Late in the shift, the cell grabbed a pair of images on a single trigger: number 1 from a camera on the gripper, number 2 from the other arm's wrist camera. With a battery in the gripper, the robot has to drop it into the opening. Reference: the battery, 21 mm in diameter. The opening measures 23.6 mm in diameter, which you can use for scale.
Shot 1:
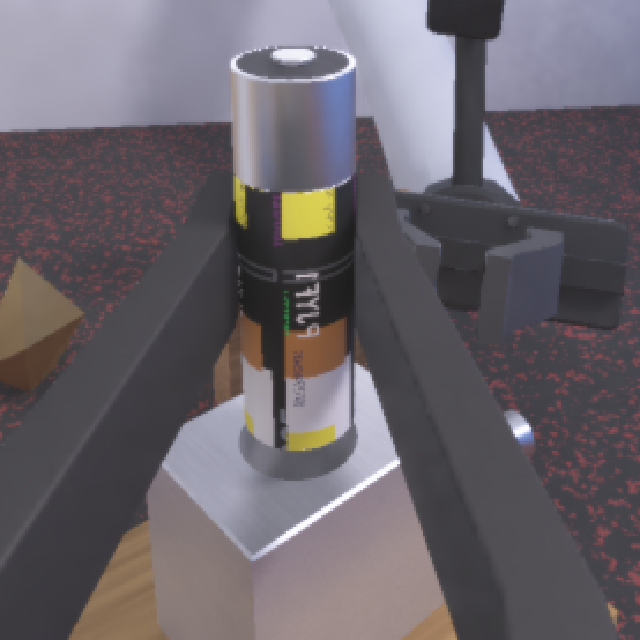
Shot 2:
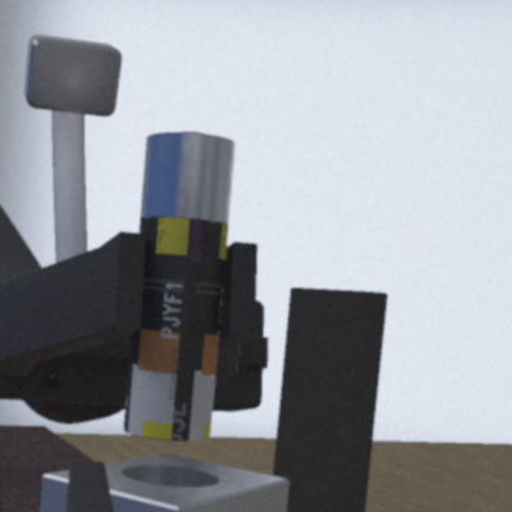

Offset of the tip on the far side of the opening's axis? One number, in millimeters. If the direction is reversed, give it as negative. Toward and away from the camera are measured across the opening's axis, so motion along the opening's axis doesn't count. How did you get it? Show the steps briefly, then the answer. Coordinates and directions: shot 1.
Shot 1: tip at (299, 413), opening at (298, 436)
Shot 2: tip at (166, 434), opening at (170, 475)
Let g be the gap along the axis, d the offset away from shot 1's camera, and s the offset to the right in shot 1
s ≈ 0.3 mm
In shot 1 it looks 4.2 mm out along the axis: 0.77 g + 0.64 d = 4.2
In shot 2 it looks 9.8 mm out along the axis: 0.98 g - 0.19 d - 0.07 s = 9.8
Solving: g = 9.2 mm, d = -4.5 mm
=> -4.5
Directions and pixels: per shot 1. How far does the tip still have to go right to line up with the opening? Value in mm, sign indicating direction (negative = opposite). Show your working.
Tip at (299, 413), opening at (298, 436)
Gap along the axis ≈ 9.2 mm
Pushed straight in, it lands at (300, 452)
Its miss has a component of 1.8 px right
Scale that way ≈ 5.12 px/mm
Offset = 1.8 / 5.12 = 0.4 mm
=> -0.4
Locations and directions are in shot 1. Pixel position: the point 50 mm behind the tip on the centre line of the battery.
(295, 171)
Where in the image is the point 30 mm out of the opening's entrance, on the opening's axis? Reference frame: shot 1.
(295, 304)
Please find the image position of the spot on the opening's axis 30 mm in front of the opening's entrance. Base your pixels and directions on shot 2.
(181, 349)
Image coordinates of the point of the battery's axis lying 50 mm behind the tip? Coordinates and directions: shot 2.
(183, 225)
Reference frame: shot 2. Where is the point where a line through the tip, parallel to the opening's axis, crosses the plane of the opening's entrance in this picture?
(163, 471)
